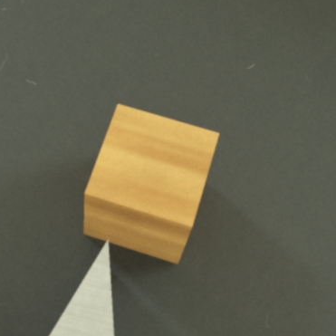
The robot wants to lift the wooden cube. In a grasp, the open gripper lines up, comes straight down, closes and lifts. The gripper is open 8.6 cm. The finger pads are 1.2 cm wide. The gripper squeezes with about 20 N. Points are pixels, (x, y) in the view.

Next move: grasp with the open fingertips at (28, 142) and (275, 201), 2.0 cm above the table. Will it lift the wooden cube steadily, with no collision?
Yes.
